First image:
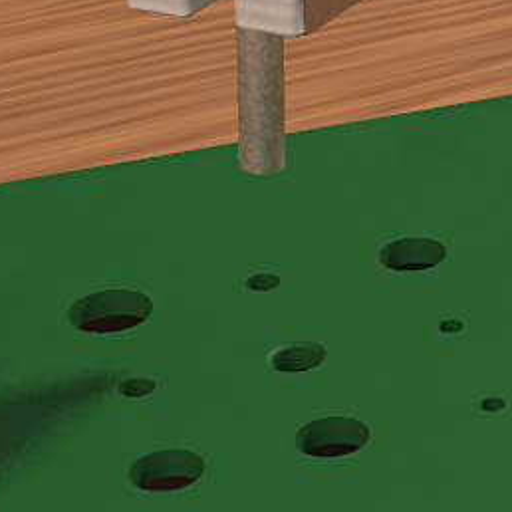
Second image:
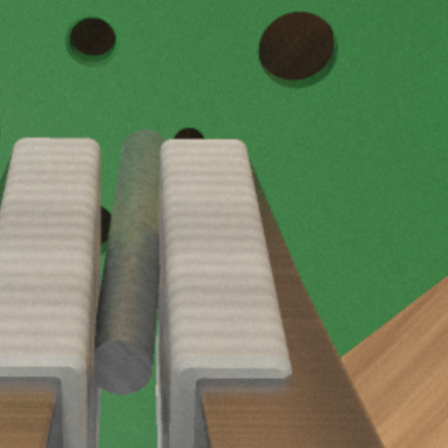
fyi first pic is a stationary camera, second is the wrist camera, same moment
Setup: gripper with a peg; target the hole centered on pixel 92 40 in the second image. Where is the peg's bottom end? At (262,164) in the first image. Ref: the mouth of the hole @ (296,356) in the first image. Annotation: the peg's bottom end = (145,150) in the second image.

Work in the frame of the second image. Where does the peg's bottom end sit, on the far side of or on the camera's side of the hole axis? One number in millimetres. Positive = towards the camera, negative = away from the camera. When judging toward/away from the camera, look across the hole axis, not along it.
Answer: -6

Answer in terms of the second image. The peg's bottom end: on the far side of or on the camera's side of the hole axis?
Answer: far side

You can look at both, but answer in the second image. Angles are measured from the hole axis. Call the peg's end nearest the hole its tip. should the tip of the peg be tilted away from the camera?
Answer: yes
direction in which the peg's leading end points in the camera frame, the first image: [-0.07, 0.88, 0.47]
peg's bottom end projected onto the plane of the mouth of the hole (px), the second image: (144,97)
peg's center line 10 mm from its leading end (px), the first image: (260,73)
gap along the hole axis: 18 mm

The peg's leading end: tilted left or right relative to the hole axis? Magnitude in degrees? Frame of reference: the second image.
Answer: 3 degrees right

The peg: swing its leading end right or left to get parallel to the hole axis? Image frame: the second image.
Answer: left
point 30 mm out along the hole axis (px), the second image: (82,128)
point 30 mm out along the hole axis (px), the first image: (265,92)
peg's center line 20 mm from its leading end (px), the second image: (134,248)
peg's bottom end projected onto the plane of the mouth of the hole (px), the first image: (279,315)

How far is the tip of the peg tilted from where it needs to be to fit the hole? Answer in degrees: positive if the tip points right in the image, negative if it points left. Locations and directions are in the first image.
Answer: -5°

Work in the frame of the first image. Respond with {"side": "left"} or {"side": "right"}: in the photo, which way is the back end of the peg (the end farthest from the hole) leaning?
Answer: {"side": "right"}
